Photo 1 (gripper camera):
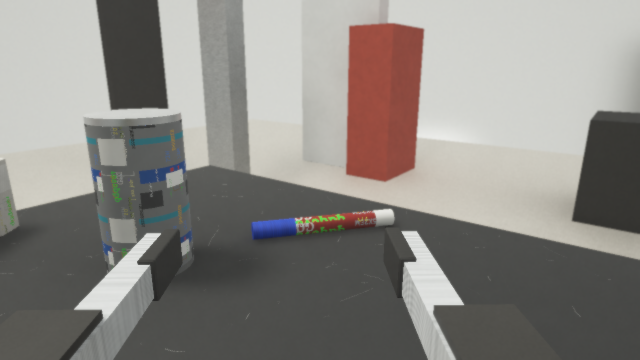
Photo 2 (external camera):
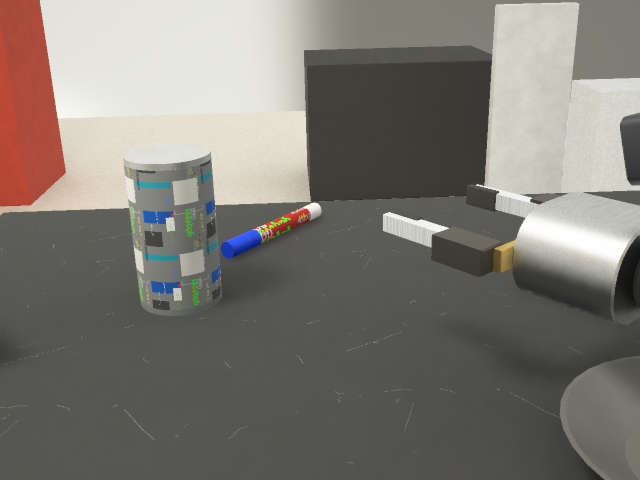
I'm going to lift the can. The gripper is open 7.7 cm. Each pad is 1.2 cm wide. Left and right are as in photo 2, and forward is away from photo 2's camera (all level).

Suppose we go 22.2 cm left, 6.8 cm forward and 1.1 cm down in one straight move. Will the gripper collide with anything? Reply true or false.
true
